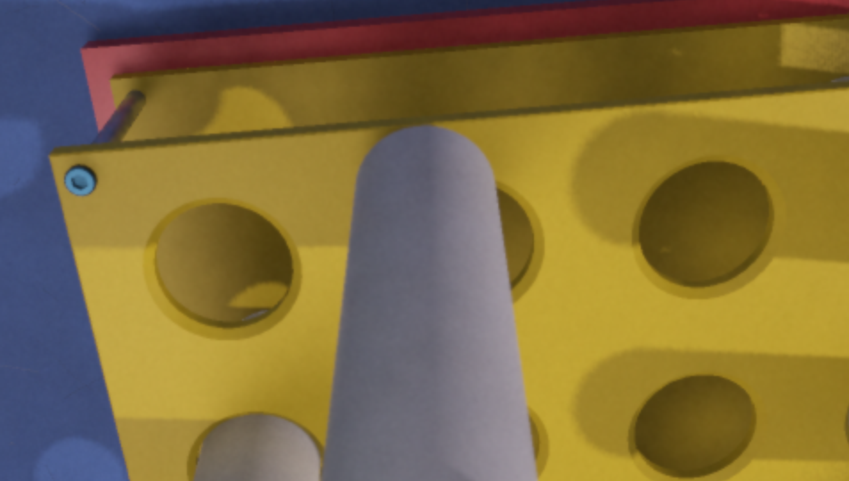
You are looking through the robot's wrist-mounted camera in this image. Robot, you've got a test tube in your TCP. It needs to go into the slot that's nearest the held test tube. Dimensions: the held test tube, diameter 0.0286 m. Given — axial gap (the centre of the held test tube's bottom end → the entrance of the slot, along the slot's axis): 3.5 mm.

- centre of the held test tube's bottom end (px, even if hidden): (425, 189)
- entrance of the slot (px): (467, 250)
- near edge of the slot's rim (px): (456, 186)
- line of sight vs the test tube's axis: 25 deg
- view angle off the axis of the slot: 24 deg
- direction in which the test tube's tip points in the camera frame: [-0.01, -0.54, 0.84]
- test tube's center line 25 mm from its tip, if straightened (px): (431, 238)
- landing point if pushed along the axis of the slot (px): (424, 183)

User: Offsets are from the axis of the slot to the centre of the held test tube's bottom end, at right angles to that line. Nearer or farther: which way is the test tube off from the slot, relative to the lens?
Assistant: Nearer

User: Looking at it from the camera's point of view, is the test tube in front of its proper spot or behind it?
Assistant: front

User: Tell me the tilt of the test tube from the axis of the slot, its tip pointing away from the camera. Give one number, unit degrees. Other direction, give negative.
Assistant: -4

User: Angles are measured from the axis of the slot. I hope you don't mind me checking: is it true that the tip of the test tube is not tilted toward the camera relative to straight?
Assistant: No

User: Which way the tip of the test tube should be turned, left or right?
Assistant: It should be turned to the left.
